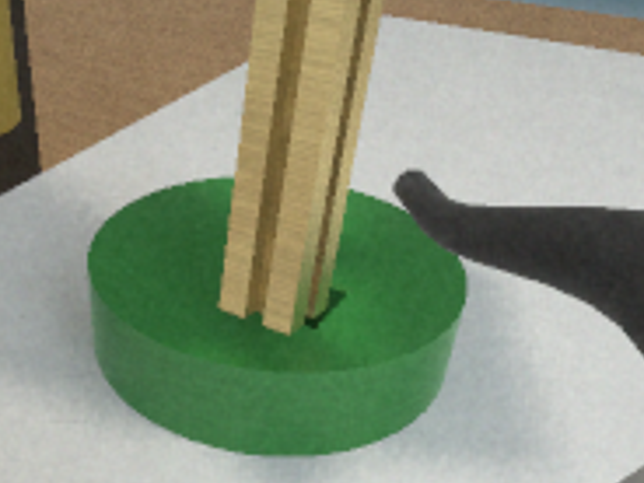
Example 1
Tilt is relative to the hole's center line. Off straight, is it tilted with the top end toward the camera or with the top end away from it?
Top away

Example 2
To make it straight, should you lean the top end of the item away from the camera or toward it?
toward

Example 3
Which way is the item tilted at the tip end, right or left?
Left

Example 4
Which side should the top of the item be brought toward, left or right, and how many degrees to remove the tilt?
Left, 3°

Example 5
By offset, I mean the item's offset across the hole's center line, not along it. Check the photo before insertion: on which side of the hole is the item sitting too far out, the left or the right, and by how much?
The left, 6 mm

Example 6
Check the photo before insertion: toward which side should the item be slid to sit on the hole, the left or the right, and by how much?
The right, 6 mm

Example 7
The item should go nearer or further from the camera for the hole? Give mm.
Further, 18 mm.

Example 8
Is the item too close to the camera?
Yes.

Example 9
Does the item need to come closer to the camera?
No.
